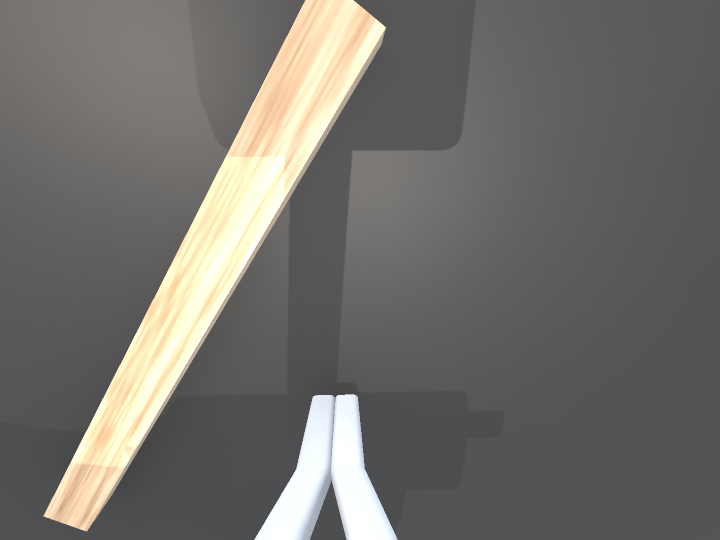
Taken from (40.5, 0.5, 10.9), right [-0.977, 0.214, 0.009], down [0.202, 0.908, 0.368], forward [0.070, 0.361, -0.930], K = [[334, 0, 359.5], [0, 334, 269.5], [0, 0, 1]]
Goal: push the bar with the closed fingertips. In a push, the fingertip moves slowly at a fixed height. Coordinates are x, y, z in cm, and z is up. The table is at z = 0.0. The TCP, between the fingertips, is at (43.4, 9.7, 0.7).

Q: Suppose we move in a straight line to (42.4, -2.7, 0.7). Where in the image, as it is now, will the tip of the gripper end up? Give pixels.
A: (257, 26)

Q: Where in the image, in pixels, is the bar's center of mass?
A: (177, 328)

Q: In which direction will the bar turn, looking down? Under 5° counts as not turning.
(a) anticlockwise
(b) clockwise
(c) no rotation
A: a

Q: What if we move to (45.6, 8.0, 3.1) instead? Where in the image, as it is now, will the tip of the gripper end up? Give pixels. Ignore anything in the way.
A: (249, 430)

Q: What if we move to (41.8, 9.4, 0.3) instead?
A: (372, 383)
